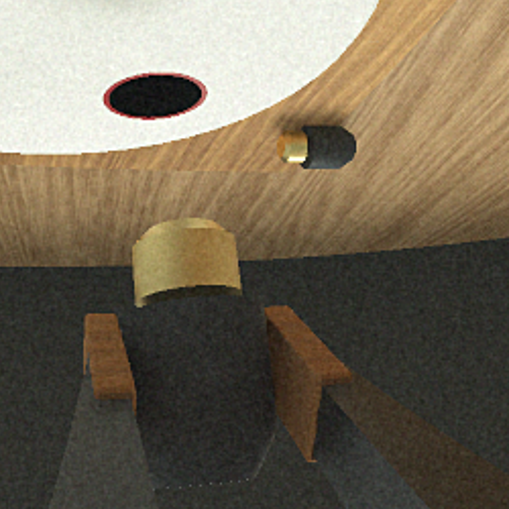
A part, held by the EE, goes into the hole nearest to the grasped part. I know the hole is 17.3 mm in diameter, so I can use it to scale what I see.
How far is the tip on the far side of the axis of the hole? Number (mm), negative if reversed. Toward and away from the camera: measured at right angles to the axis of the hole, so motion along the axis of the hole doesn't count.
-6.7
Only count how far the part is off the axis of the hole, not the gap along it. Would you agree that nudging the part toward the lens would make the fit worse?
Yes
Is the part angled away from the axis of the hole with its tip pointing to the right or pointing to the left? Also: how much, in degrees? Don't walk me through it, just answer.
2 degrees left
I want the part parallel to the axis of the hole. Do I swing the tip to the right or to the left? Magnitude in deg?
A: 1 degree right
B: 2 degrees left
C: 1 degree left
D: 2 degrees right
D
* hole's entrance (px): [155, 97]
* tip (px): [182, 231]
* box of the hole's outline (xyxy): [108, 74, 201, 117]
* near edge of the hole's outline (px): [153, 75]
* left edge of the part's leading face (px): [146, 234]
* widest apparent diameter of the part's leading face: 72 px
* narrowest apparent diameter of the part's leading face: 23 px
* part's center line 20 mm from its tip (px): [193, 352]
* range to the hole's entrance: 14.1 cm
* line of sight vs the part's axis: 71 degrees
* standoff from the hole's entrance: 27.8 mm
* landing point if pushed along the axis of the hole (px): [170, 78]
